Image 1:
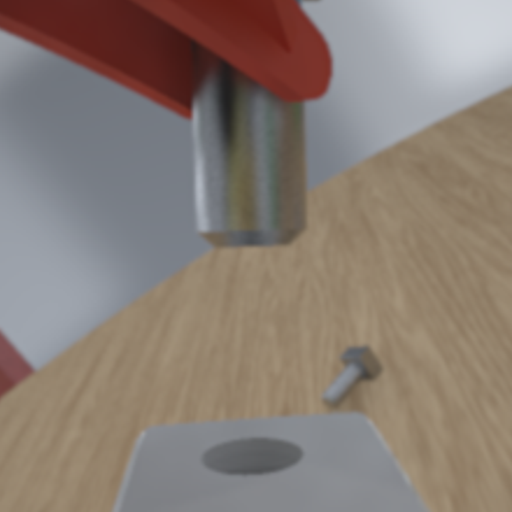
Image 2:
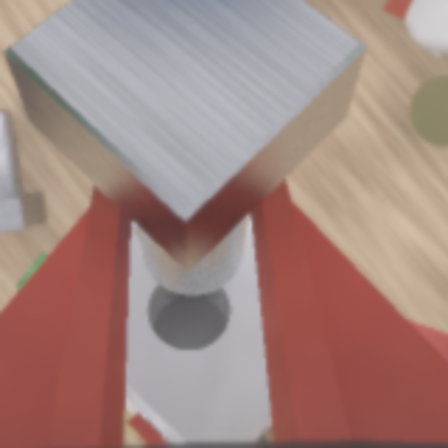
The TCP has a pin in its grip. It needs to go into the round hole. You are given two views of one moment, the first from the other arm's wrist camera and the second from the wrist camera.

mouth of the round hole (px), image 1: (252, 455)
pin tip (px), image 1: (252, 245)
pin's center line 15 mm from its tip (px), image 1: (249, 126)
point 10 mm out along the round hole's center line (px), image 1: (247, 383)
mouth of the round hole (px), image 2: (189, 310)
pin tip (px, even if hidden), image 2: (192, 251)
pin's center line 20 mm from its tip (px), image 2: (190, 189)
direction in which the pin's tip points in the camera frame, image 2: [0.01, 0.53, 0.85]
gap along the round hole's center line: 27.6 mm
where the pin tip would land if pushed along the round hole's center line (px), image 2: (194, 303)
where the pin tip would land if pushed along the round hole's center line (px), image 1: (263, 453)

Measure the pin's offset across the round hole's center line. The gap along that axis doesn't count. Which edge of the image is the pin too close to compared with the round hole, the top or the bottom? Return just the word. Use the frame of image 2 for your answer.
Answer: top

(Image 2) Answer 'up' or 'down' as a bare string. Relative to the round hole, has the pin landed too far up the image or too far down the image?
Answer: up

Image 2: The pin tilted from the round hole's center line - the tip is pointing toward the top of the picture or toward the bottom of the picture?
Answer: down

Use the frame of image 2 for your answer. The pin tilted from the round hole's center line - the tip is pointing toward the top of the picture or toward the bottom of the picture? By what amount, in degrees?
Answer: 2 deg down
